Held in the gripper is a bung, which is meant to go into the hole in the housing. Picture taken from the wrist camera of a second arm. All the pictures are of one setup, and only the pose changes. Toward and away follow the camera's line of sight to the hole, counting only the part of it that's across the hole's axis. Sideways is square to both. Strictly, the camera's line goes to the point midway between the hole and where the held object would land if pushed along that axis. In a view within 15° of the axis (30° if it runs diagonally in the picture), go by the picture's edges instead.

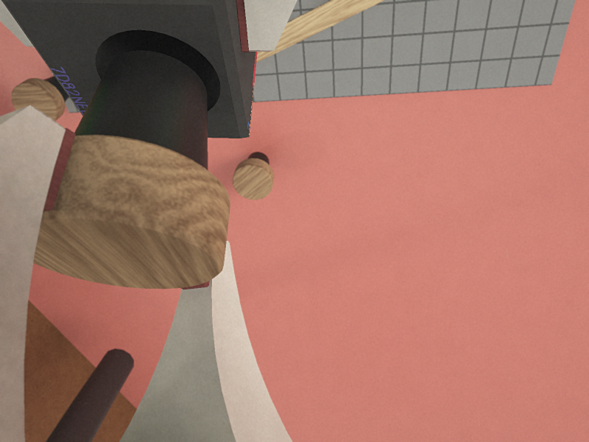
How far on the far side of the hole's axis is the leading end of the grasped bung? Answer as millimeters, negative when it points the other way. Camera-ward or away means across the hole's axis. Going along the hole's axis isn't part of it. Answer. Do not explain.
0.0
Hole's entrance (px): (160, 80)
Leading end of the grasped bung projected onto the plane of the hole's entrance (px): (160, 80)
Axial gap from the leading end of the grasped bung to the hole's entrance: 2.9 mm

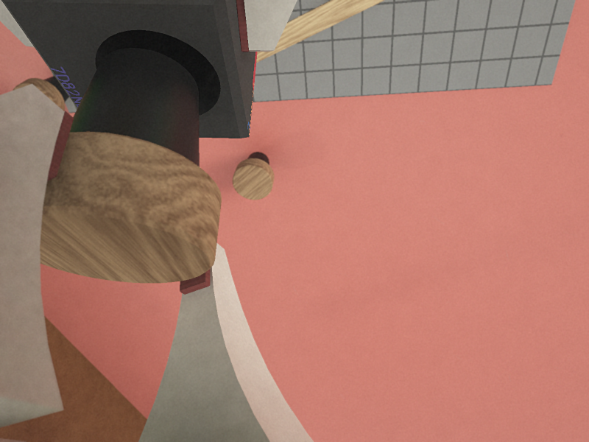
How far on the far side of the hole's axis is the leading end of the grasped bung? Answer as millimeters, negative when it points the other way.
1.7
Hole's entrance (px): (160, 80)
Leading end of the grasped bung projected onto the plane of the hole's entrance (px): (151, 81)
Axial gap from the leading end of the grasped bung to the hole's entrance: 1.3 mm
